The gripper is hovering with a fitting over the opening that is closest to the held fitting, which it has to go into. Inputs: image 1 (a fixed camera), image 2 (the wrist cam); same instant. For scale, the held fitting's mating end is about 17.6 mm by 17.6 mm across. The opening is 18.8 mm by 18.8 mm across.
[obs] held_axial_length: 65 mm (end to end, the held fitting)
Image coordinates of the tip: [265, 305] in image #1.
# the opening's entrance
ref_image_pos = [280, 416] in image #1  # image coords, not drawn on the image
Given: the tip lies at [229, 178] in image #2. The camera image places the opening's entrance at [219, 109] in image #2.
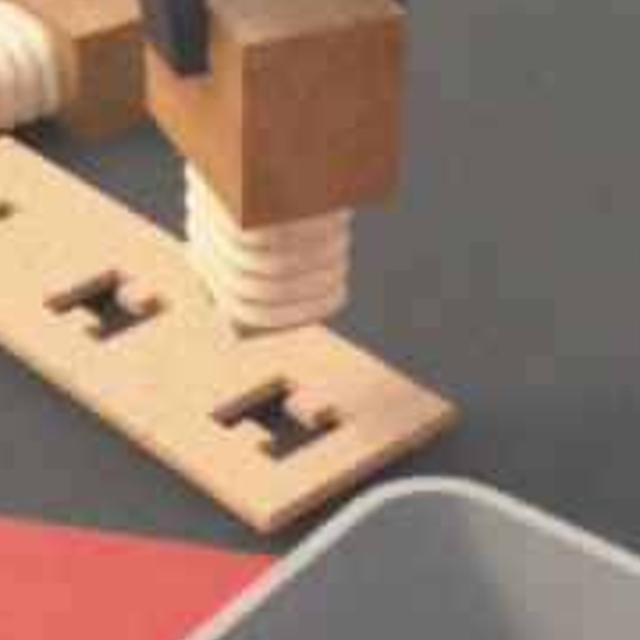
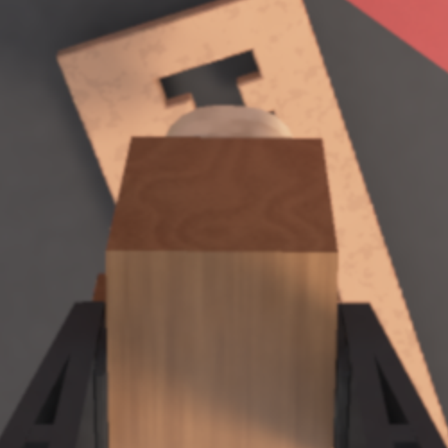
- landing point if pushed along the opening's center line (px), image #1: [266, 411]
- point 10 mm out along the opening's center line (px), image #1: [280, 370]
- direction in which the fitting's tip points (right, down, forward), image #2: [0.00, -0.24, 0.97]
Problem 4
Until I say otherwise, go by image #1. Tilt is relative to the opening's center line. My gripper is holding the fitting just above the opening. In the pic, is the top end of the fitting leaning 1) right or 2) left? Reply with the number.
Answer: 1
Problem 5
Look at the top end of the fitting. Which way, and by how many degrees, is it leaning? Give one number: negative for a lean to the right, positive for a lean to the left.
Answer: -1.7°
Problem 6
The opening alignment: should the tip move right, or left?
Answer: right
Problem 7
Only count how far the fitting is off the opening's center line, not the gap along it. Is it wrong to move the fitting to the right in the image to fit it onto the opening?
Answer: No
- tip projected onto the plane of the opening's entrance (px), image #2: [229, 120]
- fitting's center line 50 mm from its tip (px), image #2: [223, 341]
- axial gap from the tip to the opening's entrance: 23.0 mm
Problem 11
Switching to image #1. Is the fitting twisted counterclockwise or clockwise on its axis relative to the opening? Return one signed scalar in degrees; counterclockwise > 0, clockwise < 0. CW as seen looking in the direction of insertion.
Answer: -19.0
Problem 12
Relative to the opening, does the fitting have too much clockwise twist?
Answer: Yes.
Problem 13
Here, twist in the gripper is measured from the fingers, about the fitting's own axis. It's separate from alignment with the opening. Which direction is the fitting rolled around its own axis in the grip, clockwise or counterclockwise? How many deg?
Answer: 0.0°
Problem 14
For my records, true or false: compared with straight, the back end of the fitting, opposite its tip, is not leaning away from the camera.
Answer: True
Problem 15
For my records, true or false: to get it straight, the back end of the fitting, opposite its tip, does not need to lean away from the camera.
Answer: False
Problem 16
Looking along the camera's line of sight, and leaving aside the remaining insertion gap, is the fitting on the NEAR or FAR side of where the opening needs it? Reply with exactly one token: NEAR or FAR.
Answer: FAR
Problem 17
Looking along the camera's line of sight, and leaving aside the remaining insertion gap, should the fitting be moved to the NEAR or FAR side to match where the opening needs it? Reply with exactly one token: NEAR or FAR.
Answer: NEAR
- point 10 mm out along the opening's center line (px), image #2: [219, 132]
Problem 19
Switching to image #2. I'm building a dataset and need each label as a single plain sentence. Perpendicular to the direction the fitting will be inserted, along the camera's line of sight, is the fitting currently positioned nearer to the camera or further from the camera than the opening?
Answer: It is positioned further from the camera.
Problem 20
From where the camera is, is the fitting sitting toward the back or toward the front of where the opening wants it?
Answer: back
